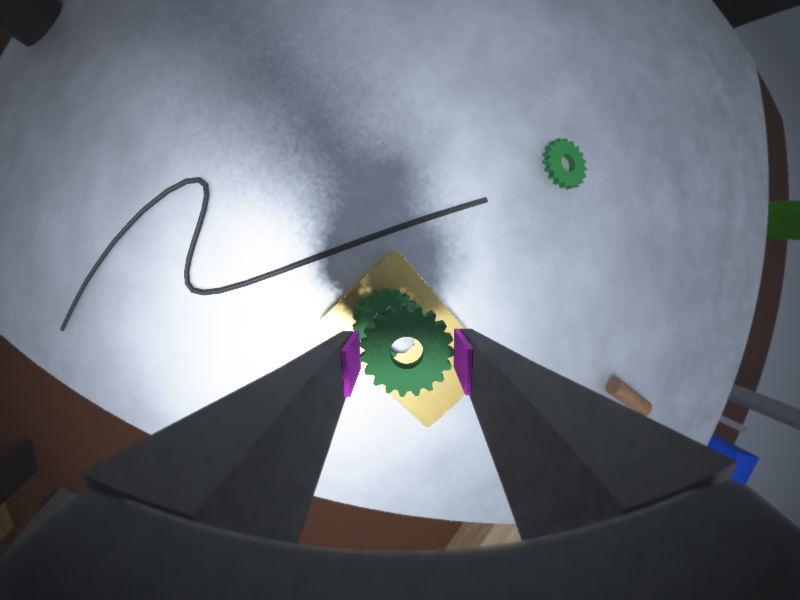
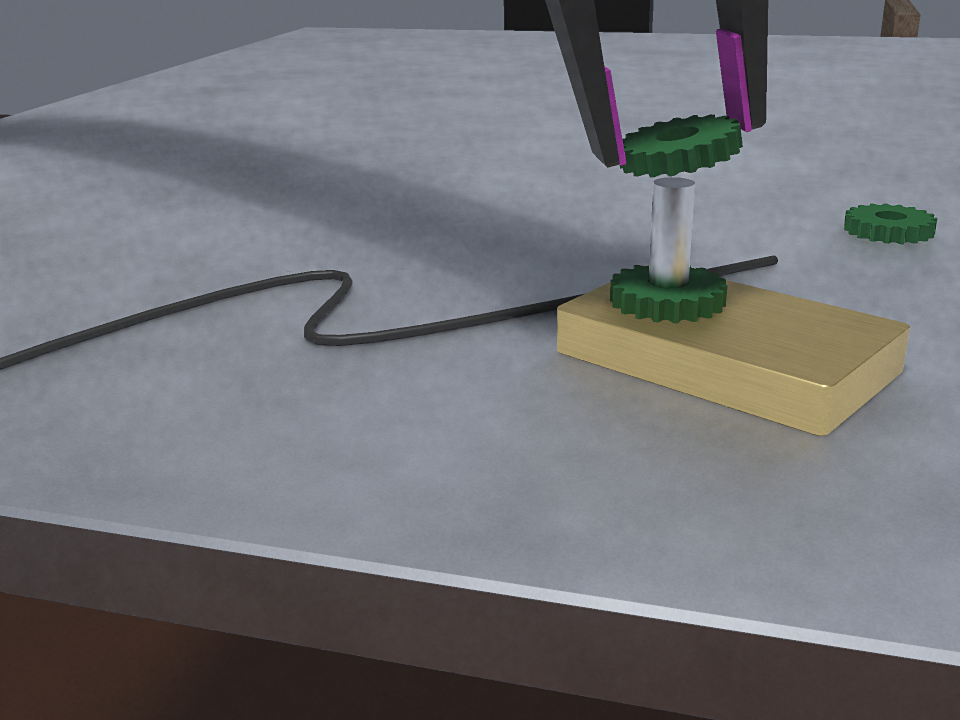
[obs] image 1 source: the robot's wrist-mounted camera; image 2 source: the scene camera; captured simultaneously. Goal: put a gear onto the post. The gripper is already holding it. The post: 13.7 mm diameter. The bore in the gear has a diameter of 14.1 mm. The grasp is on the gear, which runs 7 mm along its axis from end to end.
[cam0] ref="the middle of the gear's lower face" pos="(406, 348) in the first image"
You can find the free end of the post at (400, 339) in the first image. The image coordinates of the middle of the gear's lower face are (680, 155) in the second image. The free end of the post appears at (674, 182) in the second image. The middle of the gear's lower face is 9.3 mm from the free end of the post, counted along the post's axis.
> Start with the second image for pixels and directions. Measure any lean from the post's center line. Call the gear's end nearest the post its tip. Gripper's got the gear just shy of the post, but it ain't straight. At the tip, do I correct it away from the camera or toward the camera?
Toward
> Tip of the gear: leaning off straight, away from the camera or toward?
Away
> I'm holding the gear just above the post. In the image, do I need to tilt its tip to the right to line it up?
No
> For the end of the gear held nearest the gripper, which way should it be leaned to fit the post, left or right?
right
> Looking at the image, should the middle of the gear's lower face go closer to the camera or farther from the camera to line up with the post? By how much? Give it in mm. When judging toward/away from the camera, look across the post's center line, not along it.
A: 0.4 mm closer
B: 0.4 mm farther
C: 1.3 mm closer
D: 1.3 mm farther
D
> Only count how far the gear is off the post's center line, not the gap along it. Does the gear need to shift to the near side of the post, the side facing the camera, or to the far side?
far
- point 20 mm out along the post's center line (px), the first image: (409, 351)
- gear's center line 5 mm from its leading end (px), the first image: (406, 351)
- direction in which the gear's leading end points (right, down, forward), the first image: [0.01, -0.15, 0.99]
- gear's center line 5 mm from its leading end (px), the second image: (678, 141)
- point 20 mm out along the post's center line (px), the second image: (677, 122)
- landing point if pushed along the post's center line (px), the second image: (678, 183)
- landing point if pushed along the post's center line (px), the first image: (402, 342)
